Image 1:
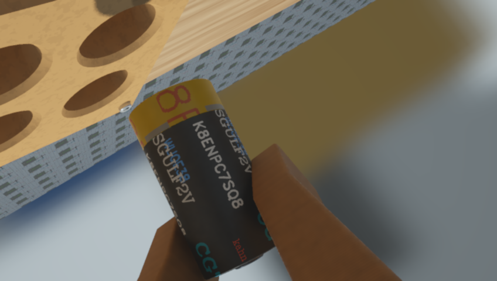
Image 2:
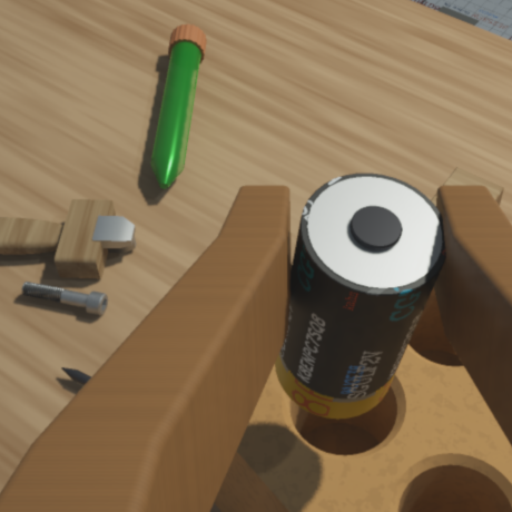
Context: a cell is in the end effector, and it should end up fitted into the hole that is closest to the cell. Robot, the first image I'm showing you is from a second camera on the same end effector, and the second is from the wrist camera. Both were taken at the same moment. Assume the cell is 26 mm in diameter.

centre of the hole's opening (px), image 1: [122, 37]
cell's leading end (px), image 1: [170, 100]
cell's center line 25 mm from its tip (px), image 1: [208, 177]
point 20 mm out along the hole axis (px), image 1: [158, 89]
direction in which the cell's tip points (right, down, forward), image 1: [-0.45, -0.88, 0.13]
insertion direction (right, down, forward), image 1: [-0.57, -0.82, 0.06]
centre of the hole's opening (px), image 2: [343, 402]
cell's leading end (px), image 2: [333, 364]
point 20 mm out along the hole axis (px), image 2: [346, 357]
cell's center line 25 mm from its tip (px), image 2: [352, 305]
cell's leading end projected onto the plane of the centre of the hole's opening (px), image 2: [331, 424]
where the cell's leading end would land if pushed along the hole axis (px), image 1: [119, 27]
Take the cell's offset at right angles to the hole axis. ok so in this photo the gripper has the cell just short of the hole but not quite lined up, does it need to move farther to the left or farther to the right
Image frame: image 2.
farther to the right
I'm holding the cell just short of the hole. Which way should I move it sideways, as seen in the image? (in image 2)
Right.
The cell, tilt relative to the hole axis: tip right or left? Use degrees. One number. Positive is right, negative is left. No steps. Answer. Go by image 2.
-7
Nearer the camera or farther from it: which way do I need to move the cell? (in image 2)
Farther from it.
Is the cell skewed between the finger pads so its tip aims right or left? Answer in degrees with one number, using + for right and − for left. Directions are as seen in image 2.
-8
